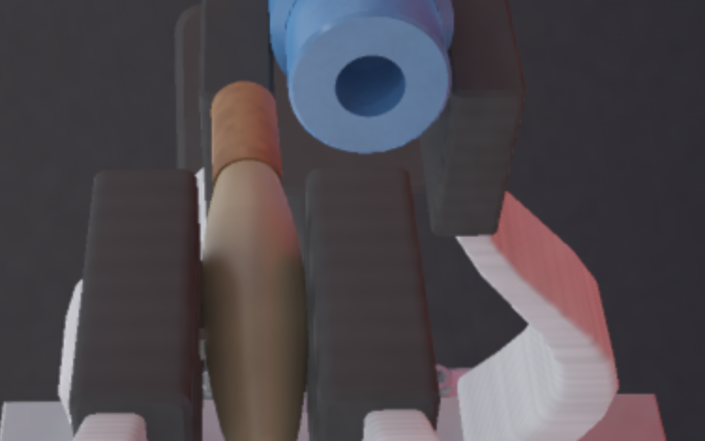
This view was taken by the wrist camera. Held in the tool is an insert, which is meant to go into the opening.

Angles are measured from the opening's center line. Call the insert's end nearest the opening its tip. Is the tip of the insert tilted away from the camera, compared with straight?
No
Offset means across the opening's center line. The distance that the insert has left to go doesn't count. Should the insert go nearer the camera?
No
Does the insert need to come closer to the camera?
No.
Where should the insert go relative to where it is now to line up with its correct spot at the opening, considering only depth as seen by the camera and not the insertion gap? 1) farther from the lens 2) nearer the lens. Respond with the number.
1
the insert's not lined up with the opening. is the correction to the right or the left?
to the right
